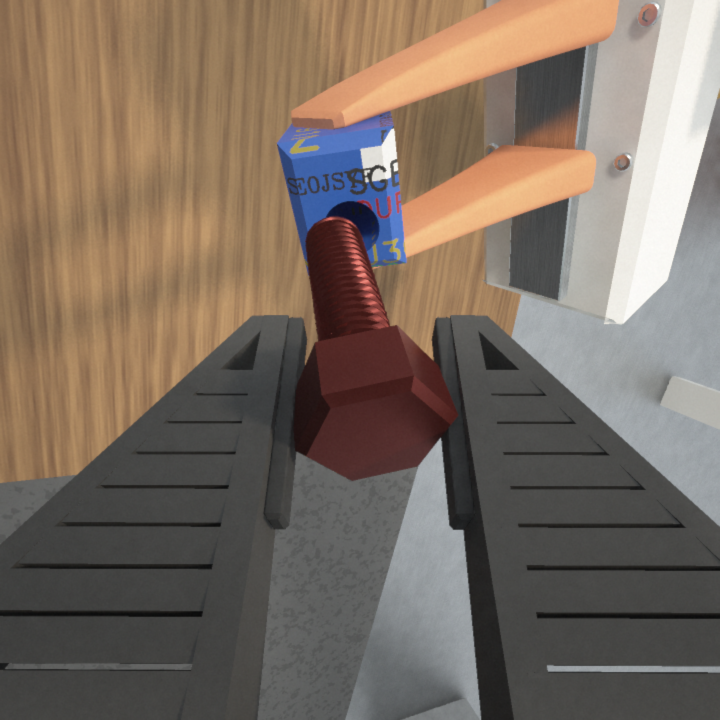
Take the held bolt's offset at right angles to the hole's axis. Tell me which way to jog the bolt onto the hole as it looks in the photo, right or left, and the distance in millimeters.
Right, 2.9 millimeters
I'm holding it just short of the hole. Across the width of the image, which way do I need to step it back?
To the right.
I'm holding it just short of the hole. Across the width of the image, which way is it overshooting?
To the left.
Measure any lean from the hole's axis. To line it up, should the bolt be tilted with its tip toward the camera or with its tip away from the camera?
Tilt it 6° with its tip away from the camera.
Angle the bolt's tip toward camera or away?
away
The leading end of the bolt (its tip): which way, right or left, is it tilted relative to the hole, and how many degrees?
Left, 11°
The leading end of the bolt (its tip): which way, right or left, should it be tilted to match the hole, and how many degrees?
Right, 11°
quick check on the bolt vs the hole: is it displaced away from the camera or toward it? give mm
toward the camera, 0.8 mm
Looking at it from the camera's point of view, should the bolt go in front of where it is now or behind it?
behind
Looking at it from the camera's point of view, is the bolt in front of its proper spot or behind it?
front
